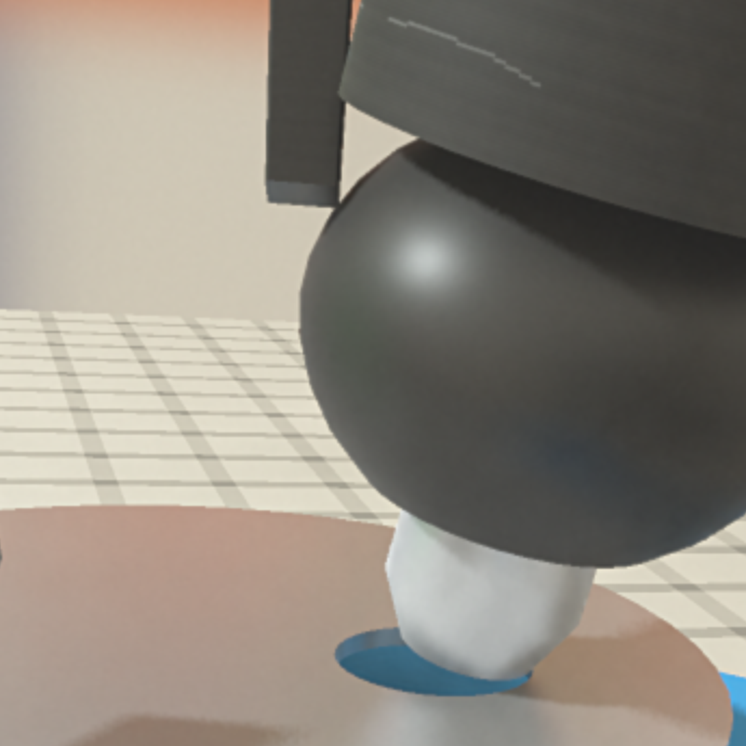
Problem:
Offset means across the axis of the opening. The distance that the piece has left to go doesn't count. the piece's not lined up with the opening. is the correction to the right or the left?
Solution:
to the left
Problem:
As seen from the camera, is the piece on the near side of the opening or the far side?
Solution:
near
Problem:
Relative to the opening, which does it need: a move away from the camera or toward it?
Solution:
away
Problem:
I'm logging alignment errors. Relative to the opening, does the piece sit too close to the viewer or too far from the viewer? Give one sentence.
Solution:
It sits too close to the viewer.
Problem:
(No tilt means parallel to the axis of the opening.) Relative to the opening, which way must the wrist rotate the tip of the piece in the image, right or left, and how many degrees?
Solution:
Right, 11 degrees
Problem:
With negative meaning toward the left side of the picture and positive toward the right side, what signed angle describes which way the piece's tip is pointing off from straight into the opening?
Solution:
-11°
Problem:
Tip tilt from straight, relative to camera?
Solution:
5° away from the camera.
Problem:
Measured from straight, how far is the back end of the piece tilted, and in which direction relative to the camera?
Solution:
5°, toward the camera
